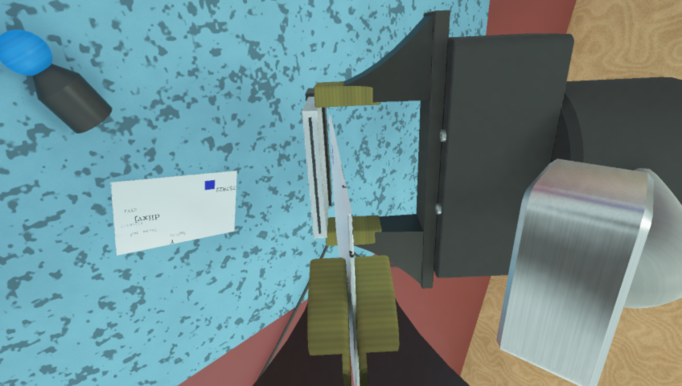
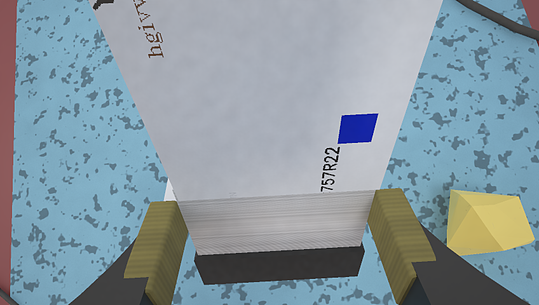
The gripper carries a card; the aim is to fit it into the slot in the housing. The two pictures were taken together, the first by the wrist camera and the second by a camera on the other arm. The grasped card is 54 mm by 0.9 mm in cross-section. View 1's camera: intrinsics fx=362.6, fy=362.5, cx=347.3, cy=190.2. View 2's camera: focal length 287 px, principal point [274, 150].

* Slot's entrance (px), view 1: [315, 179]
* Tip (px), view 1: [333, 177]
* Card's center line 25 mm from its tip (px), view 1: [337, 202]
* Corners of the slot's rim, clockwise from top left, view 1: [308, 119], [311, 119], [321, 232], [318, 232]
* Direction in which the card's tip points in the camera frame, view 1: [-0.09, -0.40, 0.91]
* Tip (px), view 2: [279, 194]
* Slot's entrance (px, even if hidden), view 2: [275, 175]
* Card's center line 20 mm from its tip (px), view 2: [276, 138]
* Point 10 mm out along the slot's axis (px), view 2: [273, 149]
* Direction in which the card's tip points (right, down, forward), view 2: [0.04, 0.72, 0.69]
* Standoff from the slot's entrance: 1 mm
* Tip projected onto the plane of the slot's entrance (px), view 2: [279, 196]
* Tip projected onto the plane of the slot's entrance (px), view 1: [333, 177]
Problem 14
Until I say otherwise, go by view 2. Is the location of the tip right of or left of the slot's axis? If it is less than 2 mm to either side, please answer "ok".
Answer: ok
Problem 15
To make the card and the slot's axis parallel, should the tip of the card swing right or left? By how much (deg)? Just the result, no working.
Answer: 0 degrees
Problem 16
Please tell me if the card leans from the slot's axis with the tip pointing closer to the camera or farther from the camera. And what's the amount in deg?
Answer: 4 degrees farther
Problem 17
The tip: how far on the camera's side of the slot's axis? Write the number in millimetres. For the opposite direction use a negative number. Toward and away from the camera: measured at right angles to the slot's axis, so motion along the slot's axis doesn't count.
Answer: 8
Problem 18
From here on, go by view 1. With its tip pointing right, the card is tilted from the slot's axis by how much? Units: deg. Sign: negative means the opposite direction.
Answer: -4
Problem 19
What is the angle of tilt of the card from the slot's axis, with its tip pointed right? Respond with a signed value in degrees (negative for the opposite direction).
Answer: -4
